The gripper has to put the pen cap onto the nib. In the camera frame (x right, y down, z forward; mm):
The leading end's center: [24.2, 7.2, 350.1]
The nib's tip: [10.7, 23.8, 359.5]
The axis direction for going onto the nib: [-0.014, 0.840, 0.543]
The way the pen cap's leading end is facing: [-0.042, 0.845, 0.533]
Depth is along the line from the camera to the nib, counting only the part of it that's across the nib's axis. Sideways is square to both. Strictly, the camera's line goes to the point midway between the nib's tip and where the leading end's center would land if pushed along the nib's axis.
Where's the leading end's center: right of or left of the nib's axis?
right
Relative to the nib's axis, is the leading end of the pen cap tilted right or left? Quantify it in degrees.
2 deg left
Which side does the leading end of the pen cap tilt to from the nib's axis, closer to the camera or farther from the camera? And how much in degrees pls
1 deg closer
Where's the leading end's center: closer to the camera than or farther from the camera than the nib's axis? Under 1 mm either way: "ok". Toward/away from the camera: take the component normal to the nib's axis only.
farther
